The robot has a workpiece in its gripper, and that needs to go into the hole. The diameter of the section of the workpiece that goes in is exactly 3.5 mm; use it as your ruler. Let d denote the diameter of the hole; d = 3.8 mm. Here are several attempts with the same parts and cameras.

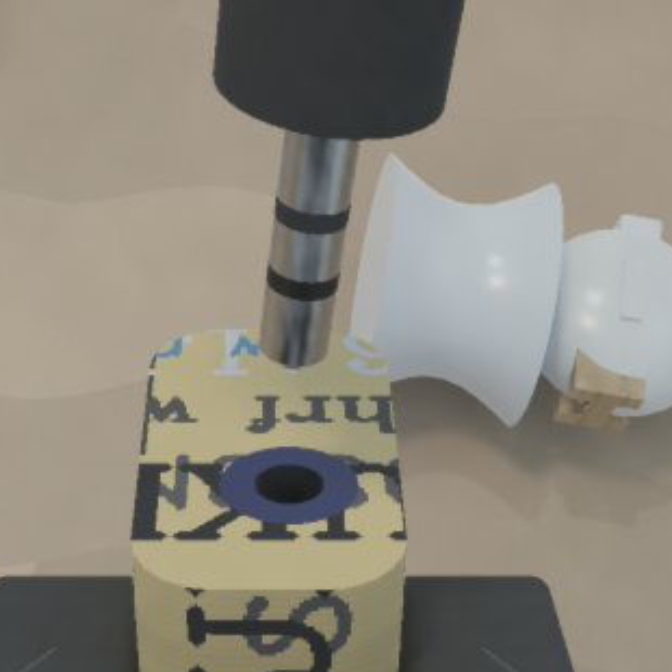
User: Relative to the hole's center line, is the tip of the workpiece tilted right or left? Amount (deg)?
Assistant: left, 6°

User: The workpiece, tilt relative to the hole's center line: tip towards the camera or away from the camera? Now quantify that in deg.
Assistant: away, 3°

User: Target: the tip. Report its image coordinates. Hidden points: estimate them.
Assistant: [291, 356]

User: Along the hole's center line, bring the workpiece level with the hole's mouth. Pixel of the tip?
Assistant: [290, 502]

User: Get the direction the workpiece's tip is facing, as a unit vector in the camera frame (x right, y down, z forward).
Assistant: [-0.11, 0.73, 0.67]

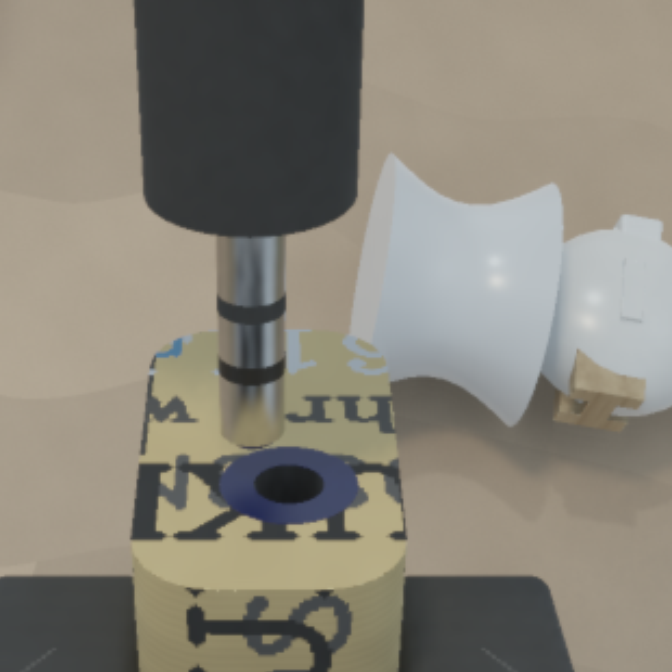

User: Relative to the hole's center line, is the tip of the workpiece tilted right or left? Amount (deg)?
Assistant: 0°

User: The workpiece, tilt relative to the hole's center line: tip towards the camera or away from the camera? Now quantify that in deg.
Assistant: 0°

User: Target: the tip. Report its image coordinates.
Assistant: [252, 437]

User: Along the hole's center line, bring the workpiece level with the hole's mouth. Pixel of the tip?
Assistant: [252, 474]

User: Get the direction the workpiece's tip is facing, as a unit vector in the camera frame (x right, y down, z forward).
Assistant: [0.00, 0.77, 0.63]

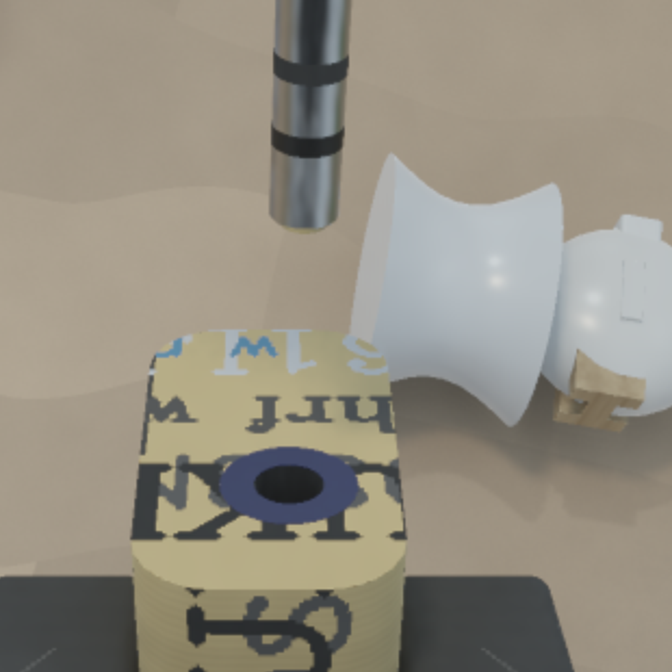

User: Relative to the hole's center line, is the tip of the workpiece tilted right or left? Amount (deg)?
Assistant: left, 2°

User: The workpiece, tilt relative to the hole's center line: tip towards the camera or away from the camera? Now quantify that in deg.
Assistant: away, 2°

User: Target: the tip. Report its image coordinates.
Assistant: [303, 222]

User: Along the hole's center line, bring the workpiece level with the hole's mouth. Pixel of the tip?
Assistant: [299, 462]

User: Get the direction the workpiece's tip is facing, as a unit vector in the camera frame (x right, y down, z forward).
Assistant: [-0.03, 0.75, 0.67]

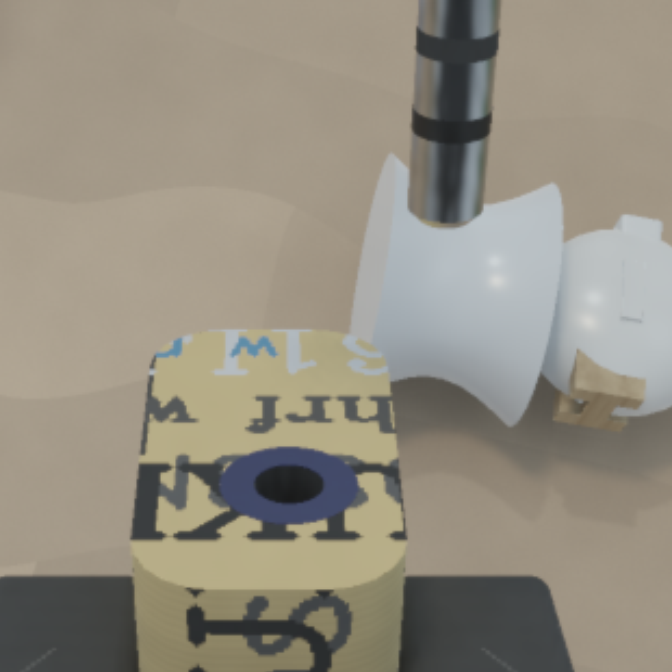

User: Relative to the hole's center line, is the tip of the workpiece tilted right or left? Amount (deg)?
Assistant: 0°

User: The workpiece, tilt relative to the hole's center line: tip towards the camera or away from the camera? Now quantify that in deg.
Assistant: 0°

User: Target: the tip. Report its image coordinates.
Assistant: [444, 217]

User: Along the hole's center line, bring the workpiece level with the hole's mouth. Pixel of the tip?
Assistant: [422, 523]

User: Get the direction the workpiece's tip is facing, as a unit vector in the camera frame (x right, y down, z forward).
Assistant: [0.00, 0.77, 0.63]

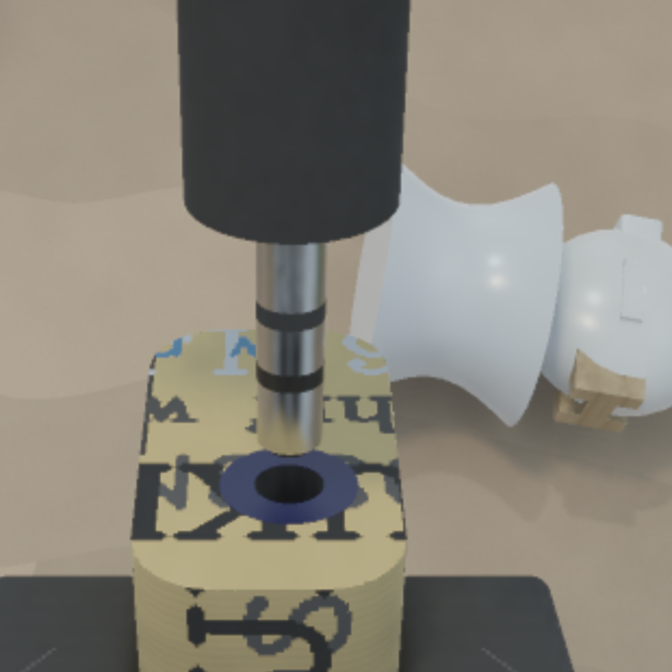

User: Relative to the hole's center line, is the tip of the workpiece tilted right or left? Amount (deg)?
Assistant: 0°

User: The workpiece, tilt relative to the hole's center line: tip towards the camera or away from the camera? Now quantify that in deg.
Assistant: 0°

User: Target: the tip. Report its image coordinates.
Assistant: [289, 445]

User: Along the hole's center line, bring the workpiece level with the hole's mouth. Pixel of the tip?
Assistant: [289, 484]

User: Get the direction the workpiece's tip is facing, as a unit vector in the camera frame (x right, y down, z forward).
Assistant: [0.00, 0.77, 0.63]

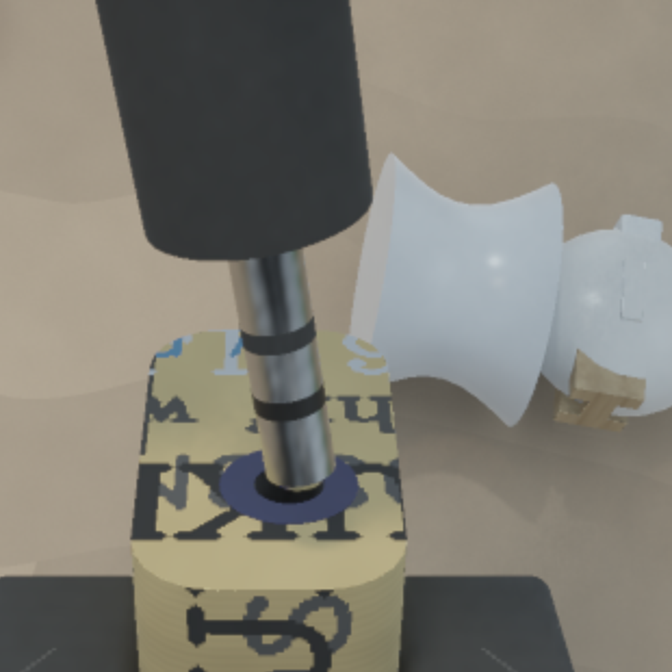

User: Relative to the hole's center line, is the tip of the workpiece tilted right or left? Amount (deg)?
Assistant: right, 9°

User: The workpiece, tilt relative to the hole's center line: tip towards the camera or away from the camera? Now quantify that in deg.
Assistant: towards, 2°

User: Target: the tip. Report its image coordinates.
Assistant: [302, 477]

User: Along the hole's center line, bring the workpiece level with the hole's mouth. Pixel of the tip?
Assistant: [301, 547]

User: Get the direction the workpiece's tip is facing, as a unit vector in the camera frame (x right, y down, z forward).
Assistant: [0.15, 0.79, 0.59]

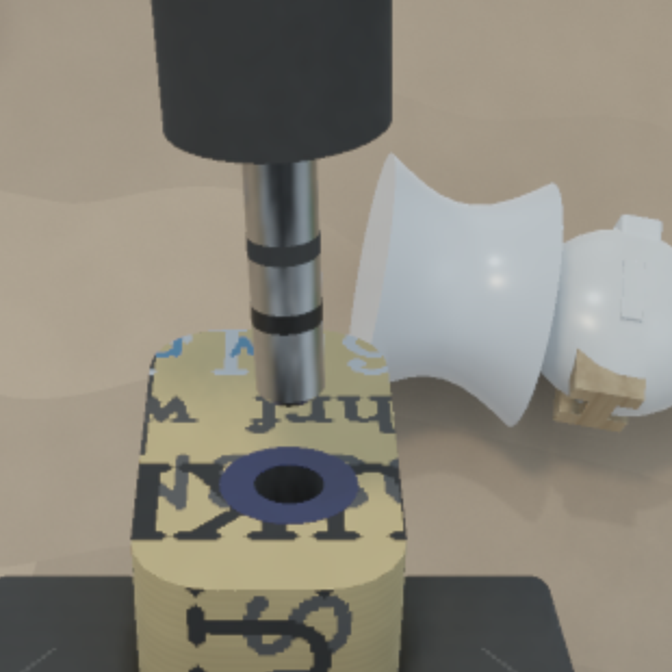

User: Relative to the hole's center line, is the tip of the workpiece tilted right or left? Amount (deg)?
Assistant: right, 3°

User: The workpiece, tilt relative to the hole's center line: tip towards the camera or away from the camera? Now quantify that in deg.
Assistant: towards, 2°

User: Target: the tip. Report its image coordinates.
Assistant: [290, 395]

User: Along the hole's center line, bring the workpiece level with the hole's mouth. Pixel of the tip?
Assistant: [289, 511]

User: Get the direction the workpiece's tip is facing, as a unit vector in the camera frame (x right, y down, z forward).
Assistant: [0.05, 0.79, 0.61]

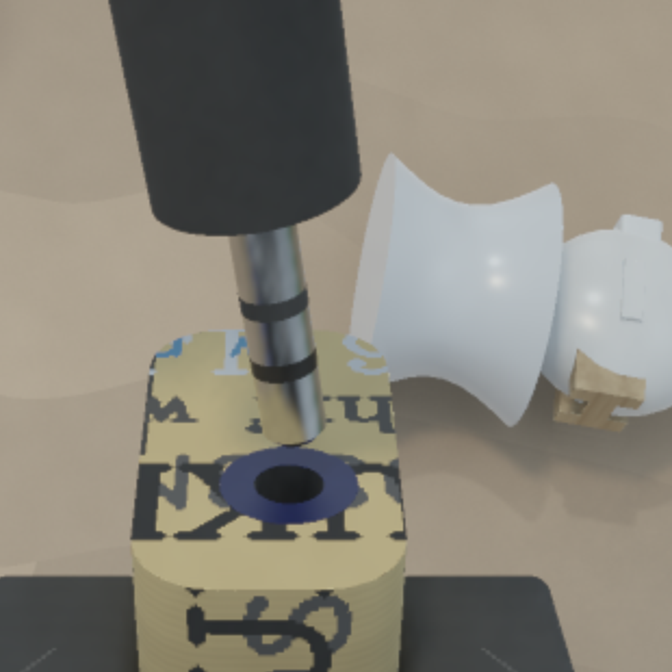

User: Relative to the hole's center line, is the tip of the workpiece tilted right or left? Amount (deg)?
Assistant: right, 9°

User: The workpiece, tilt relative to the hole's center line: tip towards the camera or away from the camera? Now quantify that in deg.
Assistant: towards, 1°

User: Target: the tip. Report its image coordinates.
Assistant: [295, 435]

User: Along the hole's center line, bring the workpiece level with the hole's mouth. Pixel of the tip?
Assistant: [295, 471]

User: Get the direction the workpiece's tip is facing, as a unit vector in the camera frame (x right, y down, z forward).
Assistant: [0.15, 0.78, 0.61]
